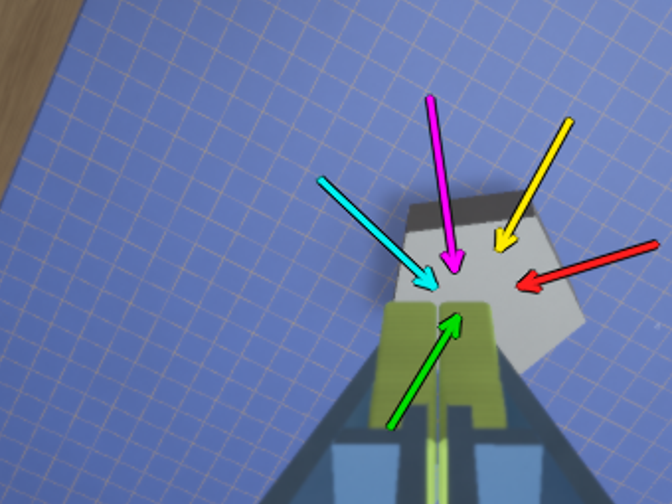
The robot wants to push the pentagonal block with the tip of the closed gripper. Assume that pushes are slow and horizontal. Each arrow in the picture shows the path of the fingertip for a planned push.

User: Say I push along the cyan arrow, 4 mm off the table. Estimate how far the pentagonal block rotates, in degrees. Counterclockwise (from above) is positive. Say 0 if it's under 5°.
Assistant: 14
